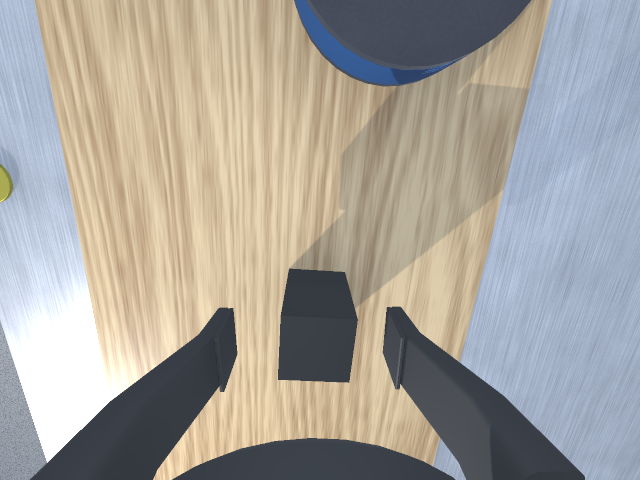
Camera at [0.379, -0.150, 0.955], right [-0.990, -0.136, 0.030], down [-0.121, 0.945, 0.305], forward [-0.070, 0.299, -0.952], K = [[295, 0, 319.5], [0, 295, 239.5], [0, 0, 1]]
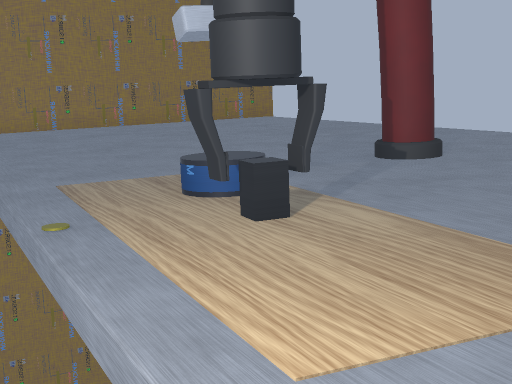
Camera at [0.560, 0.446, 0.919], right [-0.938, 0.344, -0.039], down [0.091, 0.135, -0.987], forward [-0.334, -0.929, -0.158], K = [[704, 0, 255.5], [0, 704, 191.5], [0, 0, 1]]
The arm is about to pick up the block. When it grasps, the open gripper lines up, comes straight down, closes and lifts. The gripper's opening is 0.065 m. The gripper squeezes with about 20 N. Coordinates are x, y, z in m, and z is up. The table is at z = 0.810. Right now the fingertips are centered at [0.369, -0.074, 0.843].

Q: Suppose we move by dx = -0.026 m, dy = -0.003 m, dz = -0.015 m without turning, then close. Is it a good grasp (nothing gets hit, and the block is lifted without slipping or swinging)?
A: No.
